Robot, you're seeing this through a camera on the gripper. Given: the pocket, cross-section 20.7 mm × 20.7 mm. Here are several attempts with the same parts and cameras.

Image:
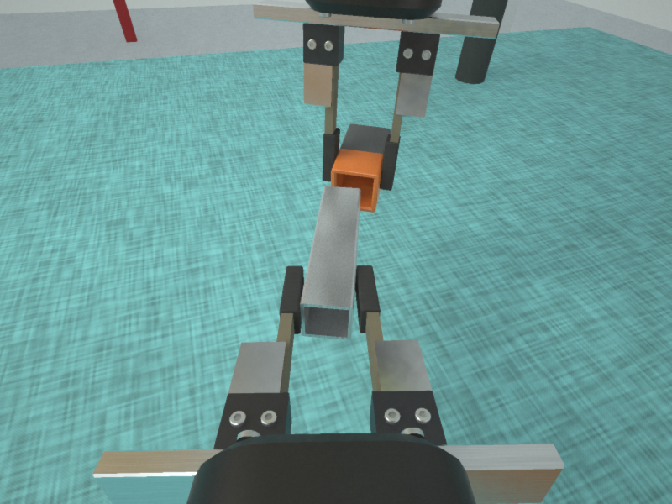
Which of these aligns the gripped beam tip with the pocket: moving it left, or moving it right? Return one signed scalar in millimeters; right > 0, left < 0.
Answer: 4.7

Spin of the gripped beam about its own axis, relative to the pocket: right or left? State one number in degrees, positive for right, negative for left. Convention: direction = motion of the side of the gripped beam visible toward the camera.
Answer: 0

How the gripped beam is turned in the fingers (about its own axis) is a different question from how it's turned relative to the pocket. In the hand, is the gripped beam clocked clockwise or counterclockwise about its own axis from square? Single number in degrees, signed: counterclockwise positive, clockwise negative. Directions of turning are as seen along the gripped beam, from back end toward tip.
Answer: -1

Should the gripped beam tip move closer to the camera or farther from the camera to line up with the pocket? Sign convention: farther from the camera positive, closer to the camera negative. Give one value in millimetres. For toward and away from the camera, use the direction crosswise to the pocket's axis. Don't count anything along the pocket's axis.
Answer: -1.6

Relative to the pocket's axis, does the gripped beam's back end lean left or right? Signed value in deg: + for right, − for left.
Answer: 6
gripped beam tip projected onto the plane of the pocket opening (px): (345, 191)

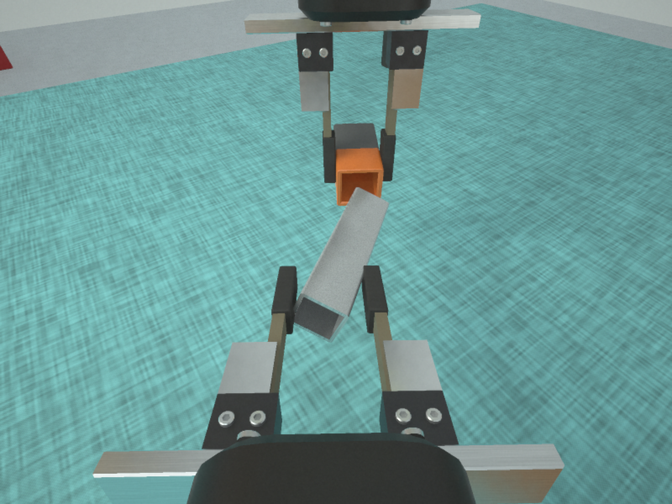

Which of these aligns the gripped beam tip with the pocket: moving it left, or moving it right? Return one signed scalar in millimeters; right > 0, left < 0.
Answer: -2.1

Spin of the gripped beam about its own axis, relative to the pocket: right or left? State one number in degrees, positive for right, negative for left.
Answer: 20

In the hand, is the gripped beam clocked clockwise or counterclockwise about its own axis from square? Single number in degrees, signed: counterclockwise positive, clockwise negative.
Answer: -21

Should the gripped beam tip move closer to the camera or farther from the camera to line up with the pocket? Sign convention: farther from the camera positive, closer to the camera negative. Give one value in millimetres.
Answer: 1.3

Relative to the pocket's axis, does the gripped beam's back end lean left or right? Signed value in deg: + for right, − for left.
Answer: -17
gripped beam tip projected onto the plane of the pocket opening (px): (362, 186)
